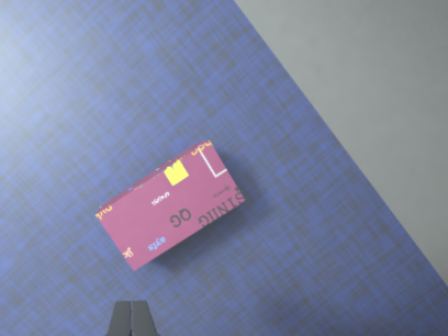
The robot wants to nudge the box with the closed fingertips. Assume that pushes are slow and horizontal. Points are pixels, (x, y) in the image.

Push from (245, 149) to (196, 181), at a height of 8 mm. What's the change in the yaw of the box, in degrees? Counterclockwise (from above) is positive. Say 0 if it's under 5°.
0
